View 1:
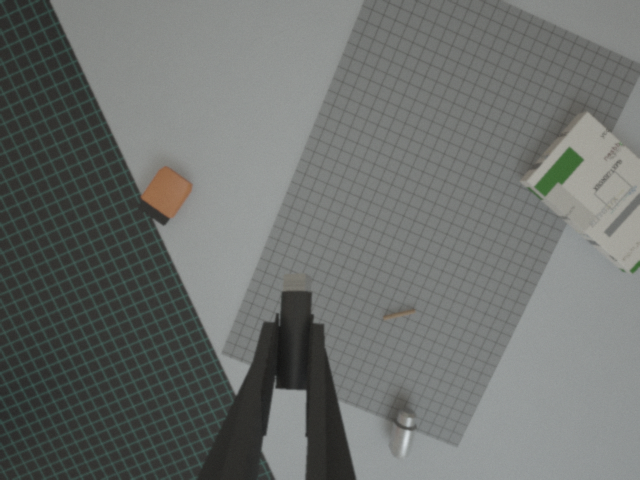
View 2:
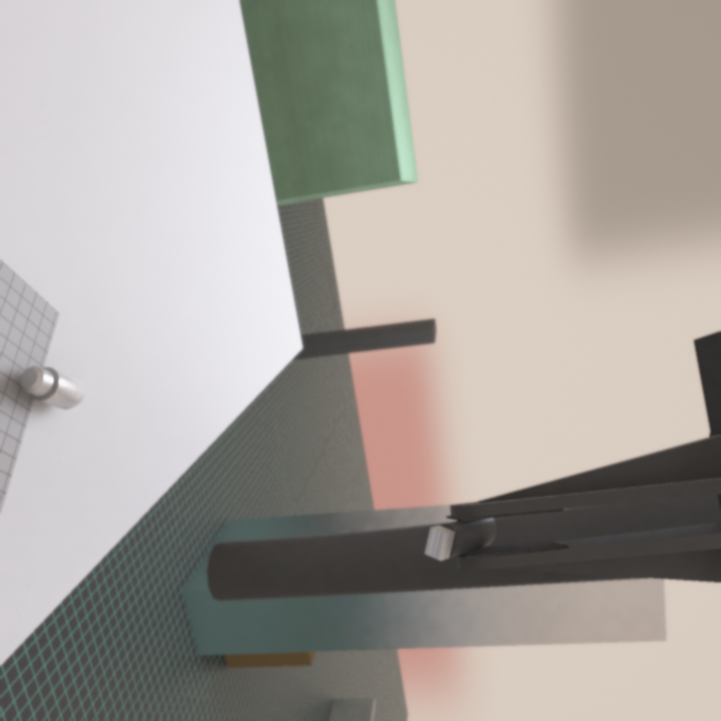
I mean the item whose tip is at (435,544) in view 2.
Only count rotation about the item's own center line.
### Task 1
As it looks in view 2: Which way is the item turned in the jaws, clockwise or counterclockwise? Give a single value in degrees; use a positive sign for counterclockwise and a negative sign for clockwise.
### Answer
-21.0
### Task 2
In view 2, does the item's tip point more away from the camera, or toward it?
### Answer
Toward
